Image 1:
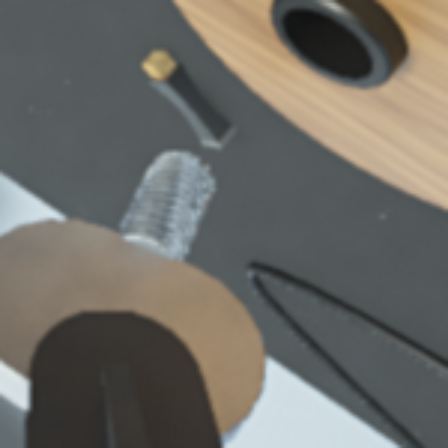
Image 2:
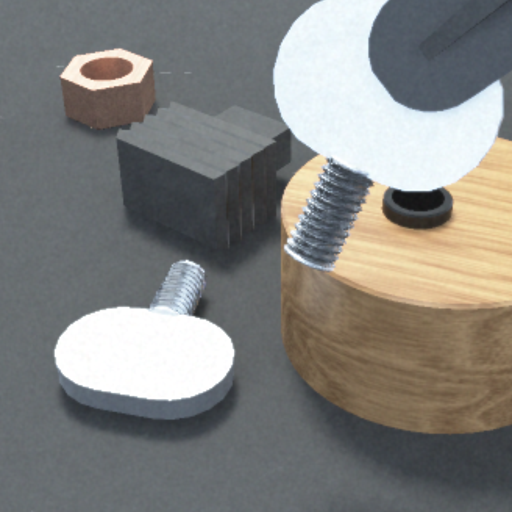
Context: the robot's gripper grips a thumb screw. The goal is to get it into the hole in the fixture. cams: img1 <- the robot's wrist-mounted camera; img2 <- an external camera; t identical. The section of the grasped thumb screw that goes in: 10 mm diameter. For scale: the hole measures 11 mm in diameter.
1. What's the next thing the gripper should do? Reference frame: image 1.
Swing the thumb screw's back end 10.8° left and 30.4° to the far side, pivoting on its tip. Shift the thumb screw 3.1 mm right and 41.9 mm to the near side. Then guide it straight in.
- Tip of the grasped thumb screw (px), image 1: x=183, y=175
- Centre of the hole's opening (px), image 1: x=326, y=44
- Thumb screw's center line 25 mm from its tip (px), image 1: x=128, y=294
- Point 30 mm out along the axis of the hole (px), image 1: x=147, y=258
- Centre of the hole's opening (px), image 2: x=418, y=197
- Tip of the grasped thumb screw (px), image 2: x=307, y=259
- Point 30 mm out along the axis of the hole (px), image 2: x=431, y=62
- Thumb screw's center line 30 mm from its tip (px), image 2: x=382, y=103
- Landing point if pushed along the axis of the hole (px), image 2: x=307, y=299
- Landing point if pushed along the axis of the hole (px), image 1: x=219, y=132
